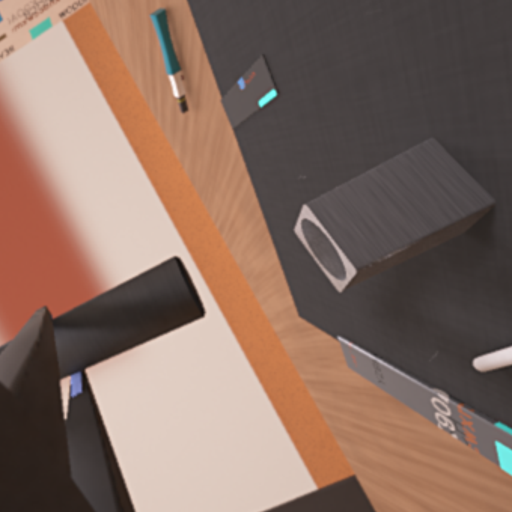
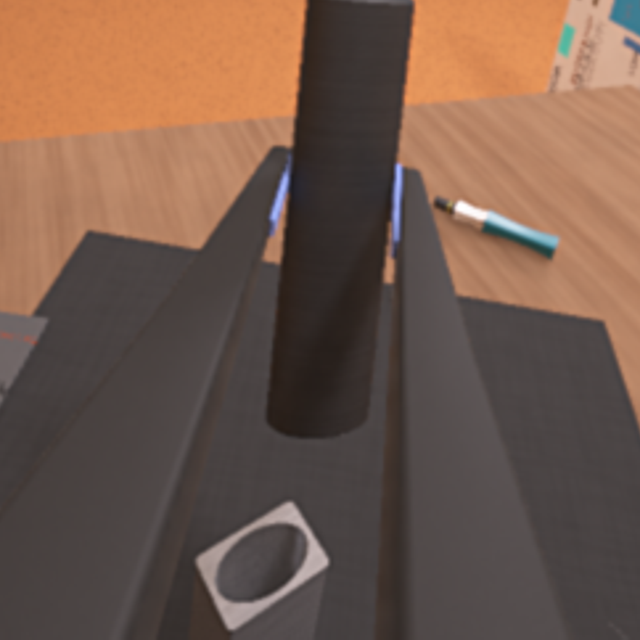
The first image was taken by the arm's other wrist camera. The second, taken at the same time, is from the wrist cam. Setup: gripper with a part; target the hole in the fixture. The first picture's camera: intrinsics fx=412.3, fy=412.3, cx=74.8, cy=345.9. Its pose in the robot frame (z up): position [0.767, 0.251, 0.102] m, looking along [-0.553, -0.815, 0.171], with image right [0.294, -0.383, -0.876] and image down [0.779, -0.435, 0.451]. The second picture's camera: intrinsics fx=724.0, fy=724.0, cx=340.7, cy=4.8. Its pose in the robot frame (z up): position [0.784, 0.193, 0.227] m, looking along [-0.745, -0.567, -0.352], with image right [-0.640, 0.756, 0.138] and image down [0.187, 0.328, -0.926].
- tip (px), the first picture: [192, 285]
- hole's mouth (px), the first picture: [322, 249]
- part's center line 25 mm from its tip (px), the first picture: [130, 314]
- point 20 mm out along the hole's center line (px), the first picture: [264, 278]
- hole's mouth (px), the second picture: [263, 560]
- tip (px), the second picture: [317, 419]
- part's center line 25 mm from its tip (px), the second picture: [328, 317]
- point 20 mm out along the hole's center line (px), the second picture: [271, 504]
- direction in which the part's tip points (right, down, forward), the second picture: [-0.10, 0.99, 0.12]
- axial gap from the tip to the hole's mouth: 40.8 mm
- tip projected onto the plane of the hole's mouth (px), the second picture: [296, 538]
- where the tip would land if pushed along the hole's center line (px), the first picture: [305, 226]
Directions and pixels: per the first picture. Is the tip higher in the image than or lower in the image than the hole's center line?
higher
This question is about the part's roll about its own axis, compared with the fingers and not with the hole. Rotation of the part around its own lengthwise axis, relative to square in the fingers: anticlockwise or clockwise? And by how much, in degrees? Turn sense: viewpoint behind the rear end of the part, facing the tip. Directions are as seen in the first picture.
19° anticlockwise
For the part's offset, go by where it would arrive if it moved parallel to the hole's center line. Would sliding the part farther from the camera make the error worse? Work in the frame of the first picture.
Yes
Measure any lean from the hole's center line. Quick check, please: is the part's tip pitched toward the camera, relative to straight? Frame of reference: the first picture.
Yes
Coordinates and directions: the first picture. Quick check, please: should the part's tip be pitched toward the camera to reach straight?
No
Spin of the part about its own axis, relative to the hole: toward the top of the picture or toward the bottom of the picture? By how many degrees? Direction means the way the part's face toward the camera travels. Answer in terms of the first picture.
22° down
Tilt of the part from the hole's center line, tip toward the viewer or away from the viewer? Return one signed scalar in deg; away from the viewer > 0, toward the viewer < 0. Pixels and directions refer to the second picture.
-14
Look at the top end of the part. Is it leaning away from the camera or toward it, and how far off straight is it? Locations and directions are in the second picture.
Away from the camera, 14 degrees
